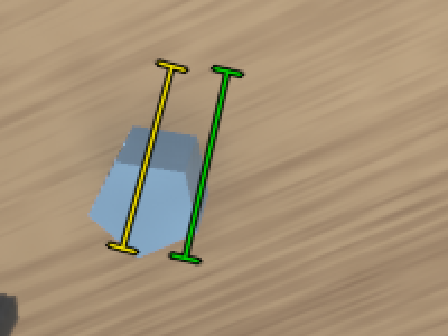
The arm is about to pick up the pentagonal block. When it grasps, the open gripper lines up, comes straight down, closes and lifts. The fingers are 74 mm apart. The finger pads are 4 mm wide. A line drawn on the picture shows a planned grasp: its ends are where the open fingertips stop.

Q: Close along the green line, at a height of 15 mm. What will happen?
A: A finger catches its edge, and pushes it aside.
